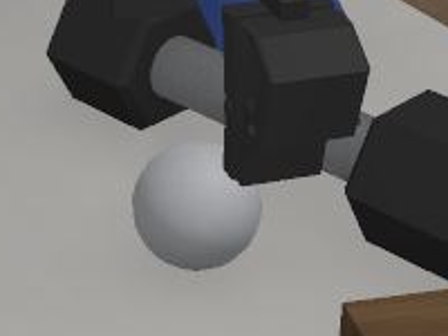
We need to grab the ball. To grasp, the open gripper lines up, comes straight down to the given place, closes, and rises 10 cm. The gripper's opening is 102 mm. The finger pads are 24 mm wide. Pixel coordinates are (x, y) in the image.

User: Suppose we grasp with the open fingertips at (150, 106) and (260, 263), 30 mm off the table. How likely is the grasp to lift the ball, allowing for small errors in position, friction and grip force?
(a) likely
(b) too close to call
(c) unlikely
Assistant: b
